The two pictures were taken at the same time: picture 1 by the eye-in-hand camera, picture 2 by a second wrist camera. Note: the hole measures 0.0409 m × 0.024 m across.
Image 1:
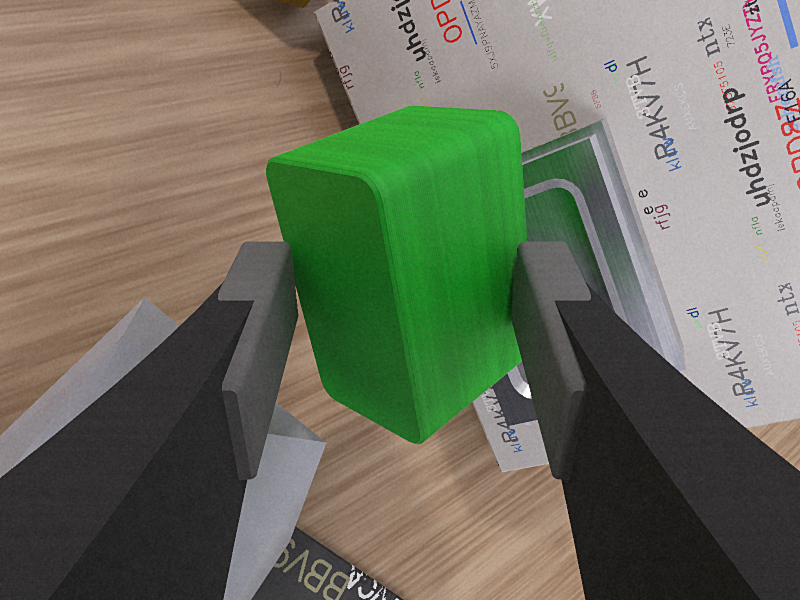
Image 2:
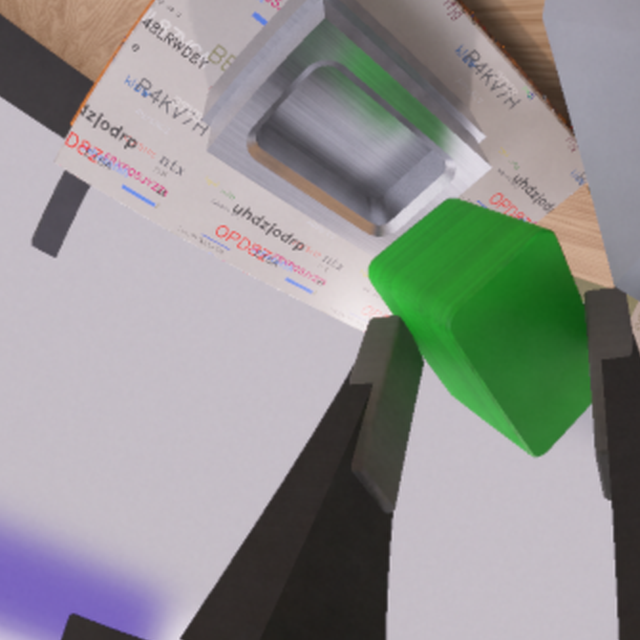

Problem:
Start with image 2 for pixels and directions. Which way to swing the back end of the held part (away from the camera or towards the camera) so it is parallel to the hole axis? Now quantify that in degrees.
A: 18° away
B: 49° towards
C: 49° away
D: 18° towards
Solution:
A
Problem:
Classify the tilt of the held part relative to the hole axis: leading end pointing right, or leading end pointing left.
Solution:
left
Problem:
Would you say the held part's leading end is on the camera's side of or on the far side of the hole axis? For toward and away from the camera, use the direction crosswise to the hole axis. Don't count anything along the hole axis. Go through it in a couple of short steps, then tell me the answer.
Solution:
Image 2: leading end at (454, 304), hole at (355, 157)
Image 1: leading end at (469, 234), hole at (544, 295)
Let g be the gap along the axis, d the offset away from image 2's camera, and s the offset to the right in image 2
s ≈ 10.9 mm
In image 2 it looks 32.2 mm out along the axis: 0.54 g + 0.84 d - 0.07 s = 32.2
In image 1 it looks -3.5 mm out along the axis: 0.32 g - 0.92 d + 0.22 s = -3.5
Solving: g = 33.1 mm, d = 17.9 mm
=> far side
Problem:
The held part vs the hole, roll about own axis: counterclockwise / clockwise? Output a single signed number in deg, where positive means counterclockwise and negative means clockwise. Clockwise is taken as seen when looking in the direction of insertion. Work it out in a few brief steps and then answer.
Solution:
Across its leading end, its midline runs from (414, 341) to (493, 269)
Matched to the hole, that would run from (426, 352) to (483, 257)
So it's rolled about 22° clockwise
=> -22
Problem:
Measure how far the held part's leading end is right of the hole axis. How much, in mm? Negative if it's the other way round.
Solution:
10.9
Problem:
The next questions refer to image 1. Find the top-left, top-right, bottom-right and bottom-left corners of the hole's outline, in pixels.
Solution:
(458, 223), (567, 183), (633, 369), (525, 394)
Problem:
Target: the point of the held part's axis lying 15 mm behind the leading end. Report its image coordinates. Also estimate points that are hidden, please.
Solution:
(403, 273)
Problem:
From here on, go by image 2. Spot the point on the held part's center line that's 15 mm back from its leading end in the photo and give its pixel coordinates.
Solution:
(501, 331)
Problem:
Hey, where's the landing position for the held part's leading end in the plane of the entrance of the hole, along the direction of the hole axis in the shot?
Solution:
(418, 204)
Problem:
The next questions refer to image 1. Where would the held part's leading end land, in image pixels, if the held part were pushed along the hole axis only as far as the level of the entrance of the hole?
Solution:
(510, 201)
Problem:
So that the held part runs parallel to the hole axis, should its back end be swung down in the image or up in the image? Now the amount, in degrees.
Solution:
14° up
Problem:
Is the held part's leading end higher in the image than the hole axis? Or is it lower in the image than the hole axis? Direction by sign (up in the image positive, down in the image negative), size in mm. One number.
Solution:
19.3
